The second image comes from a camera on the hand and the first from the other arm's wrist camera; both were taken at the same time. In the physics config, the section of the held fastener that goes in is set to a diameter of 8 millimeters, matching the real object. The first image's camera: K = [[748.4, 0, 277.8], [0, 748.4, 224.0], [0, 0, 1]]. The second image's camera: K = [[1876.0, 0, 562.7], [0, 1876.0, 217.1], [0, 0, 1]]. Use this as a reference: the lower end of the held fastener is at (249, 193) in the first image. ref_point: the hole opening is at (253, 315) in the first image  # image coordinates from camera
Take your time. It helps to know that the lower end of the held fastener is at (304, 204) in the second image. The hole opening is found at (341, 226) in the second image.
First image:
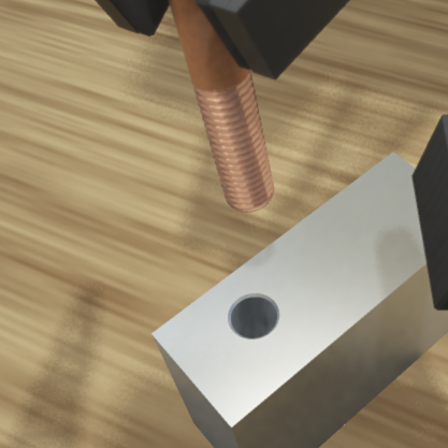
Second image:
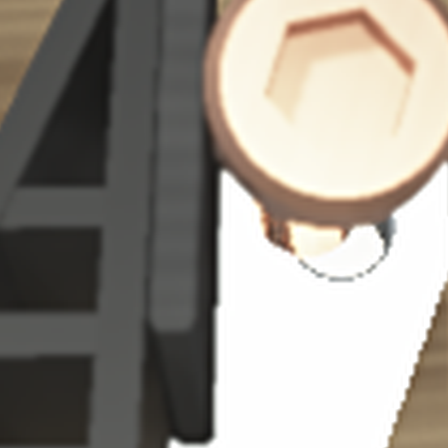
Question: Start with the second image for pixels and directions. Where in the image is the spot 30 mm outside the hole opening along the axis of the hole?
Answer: (341, 186)
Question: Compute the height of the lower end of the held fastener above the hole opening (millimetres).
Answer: 38 mm
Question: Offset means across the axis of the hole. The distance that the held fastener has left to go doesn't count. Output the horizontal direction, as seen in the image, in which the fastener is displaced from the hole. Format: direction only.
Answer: left
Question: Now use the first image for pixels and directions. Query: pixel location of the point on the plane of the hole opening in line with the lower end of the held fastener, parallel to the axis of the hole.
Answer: (271, 312)
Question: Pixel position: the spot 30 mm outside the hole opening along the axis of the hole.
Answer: (234, 228)
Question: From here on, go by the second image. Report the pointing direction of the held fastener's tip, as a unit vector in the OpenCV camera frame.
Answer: [-0.17, 0.11, 0.98]
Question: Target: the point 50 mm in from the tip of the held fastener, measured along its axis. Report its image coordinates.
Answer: (341, 79)
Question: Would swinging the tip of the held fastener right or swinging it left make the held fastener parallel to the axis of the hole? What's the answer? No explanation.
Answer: right
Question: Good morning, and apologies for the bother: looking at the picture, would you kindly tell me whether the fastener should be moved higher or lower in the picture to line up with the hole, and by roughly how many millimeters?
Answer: Higher, by 2 mm
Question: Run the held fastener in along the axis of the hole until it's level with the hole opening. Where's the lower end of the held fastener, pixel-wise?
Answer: (312, 251)
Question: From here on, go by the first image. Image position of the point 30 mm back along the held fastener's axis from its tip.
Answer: (212, 40)
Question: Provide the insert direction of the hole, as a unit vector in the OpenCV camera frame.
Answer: [0.08, 0.58, 0.81]
